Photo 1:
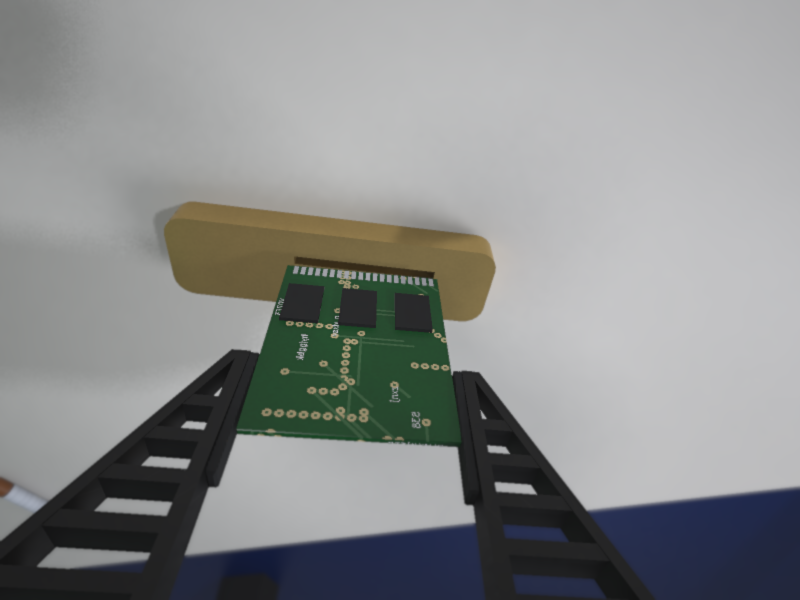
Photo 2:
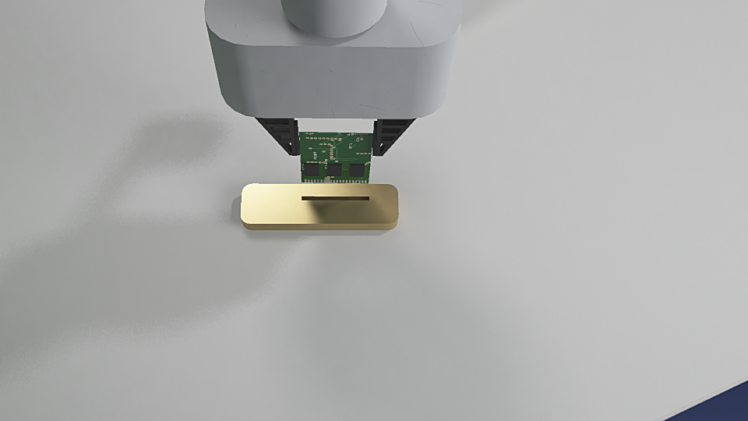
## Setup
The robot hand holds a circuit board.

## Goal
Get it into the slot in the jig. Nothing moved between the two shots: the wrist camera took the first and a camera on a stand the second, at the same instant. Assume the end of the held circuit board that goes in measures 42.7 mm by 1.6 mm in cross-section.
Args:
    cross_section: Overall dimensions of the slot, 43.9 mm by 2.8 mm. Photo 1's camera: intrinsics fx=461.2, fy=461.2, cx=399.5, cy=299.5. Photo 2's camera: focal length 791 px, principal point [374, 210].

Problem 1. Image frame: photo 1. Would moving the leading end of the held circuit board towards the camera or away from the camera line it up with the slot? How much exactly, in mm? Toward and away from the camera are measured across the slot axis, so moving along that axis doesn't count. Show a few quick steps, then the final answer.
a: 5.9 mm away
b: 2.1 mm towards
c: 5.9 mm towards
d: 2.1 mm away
Photo 1: leading end at [363, 274], slot at [364, 267]
Photo 2: leading end at [335, 182], slot at [335, 198]
Let g be the gap along the axis, d the offset away from photo 1's camera, and s the offset to the right in photo 1
s ≈ -0.3 mm
In photo 1 it looks 1.8 mm out along the axis: 0.59 g + 0.81 d = 1.8
In photo 2 it looks 10.3 mm out along the axis: 0.45 g - 0.89 d - 0.05 s = 10.3
Solving: g = 11.2 mm, d = -5.9 mm
So: a
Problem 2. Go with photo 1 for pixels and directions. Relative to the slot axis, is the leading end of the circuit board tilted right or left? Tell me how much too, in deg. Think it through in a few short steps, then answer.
Leading end at [363, 274]
50 mm back along its center line: [353, 414]
If it were straight, that would be at [345, 421]
The difference has a component of 7.1 px right
At about 4.98 px/mm, that's 7.1 / 4.98 = 1.4 mm
Its rear end leans asin(1.4 / 50) = 2° that way, so its leading end points left
So: Left, 2 deg
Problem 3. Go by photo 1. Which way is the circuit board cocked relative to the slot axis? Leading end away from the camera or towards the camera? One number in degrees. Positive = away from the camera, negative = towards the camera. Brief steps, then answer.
Leading end at [363, 274]
50 mm back along its center line: [353, 414]
If it were straight, that would be at [345, 421]
The difference has a component of 6.8 px towards the camera
At about 2.98 px/mm, that's 6.8 / 2.98 = 2.3 mm
Its rear end leans asin(2.3 / 50) = 3° that way, so its leading end points away from the camera
So: 3
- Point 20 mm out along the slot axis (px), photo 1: [359, 309]
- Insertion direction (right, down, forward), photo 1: [0.01, -0.64, 0.77]
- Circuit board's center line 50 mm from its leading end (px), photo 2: [336, 138]
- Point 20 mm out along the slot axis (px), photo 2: [335, 183]
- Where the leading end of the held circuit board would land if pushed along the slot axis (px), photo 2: [335, 190]
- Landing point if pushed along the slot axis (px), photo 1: [366, 252]
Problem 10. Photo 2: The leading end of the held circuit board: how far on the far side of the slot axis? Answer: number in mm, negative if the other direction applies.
6.0
